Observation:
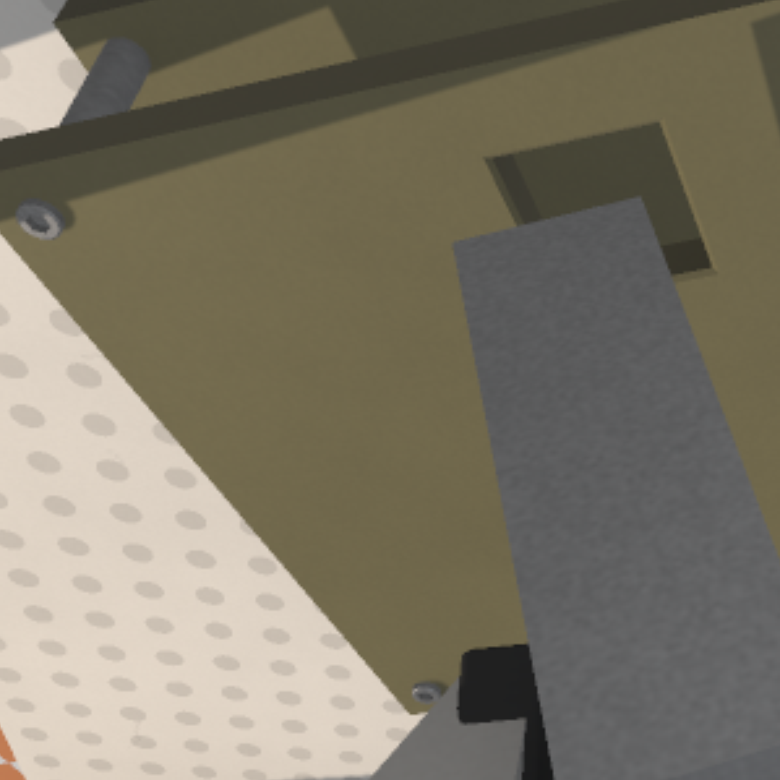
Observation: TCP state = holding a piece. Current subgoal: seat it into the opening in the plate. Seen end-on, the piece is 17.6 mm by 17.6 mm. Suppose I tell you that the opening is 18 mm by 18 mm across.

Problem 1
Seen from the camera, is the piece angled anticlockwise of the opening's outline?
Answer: No

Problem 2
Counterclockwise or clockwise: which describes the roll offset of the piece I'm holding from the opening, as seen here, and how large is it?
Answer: Clockwise, 6°.

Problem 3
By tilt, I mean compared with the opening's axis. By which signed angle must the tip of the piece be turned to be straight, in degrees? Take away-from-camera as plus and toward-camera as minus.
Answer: -9°

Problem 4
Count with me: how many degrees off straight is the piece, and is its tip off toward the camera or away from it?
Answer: 9 degrees, away from the camera.

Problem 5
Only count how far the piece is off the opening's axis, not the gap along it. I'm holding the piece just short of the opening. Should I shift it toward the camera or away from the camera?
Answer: I should shift it away from the camera.

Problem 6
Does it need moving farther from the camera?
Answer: Yes.

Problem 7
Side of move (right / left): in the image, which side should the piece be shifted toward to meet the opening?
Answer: Right

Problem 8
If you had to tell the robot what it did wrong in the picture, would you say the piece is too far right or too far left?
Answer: I'd say it's too far left.

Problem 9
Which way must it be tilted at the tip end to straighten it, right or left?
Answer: right
